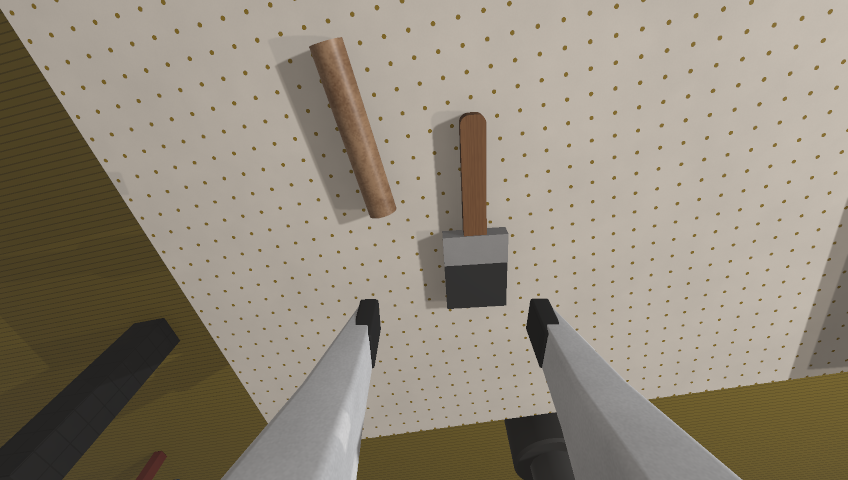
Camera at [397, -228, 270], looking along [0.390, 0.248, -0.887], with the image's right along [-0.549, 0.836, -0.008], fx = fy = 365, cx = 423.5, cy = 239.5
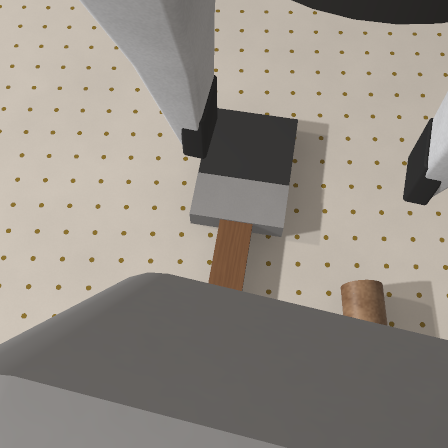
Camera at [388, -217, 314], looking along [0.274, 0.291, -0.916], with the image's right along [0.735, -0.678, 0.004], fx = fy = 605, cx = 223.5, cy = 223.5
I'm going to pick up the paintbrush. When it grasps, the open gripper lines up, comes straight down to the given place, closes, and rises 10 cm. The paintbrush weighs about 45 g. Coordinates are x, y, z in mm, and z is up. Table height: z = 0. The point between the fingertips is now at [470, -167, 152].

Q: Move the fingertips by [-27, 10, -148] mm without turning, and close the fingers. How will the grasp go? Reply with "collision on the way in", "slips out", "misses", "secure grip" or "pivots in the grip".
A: secure grip
